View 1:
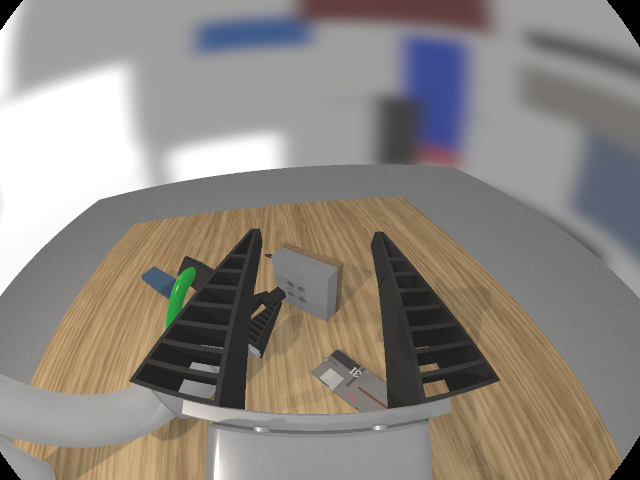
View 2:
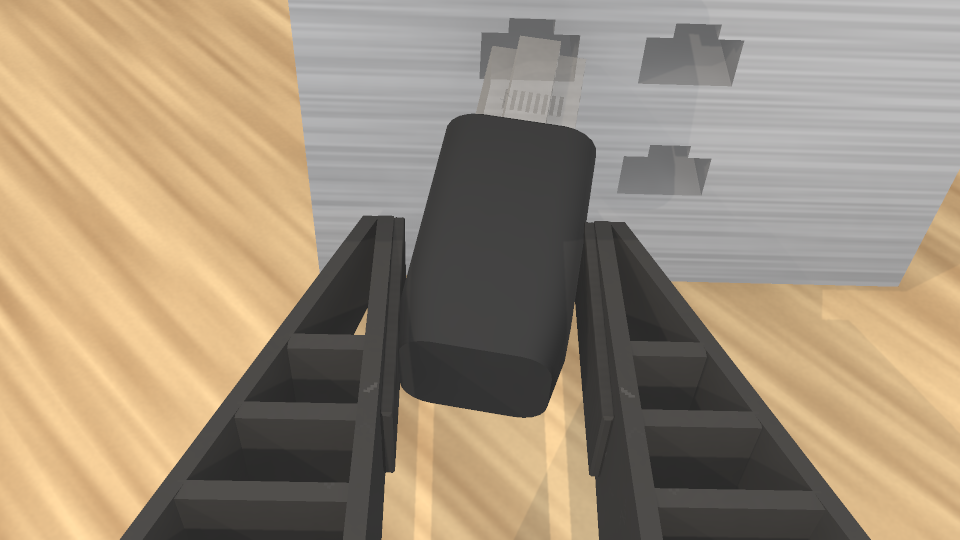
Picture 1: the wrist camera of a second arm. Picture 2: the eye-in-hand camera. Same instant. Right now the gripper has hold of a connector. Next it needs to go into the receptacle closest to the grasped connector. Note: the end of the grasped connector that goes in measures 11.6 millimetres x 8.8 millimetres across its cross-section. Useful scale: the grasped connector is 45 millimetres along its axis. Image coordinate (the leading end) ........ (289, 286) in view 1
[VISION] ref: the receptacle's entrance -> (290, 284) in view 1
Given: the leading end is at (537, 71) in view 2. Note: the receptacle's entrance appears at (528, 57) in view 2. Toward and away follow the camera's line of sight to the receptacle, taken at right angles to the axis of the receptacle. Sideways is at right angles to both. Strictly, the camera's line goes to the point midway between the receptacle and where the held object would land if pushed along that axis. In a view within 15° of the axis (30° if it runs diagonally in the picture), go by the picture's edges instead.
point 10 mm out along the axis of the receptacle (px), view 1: (285, 288)
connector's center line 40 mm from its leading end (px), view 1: (268, 302)
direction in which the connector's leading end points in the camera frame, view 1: [0.68, -0.46, 0.57]
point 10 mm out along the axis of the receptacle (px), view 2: (531, 109)
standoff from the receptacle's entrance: 0.24 cm
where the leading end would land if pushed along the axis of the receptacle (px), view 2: (536, 59)
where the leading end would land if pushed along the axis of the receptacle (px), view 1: (290, 285)
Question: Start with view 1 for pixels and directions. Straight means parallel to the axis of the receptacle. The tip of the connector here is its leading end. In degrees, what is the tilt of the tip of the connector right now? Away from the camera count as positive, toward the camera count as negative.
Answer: -10°
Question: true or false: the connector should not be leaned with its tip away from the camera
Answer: false
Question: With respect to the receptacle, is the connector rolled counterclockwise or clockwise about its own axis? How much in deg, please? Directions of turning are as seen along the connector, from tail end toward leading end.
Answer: 0°
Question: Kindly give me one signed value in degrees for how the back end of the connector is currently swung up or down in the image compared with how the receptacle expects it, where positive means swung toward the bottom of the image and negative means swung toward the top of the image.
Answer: -5°
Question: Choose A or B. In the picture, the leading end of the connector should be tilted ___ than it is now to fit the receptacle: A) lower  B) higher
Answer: B
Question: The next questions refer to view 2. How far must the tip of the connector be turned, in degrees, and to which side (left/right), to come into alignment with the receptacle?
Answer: 10 degrees, left
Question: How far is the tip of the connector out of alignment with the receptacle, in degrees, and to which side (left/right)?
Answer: 10 degrees, right
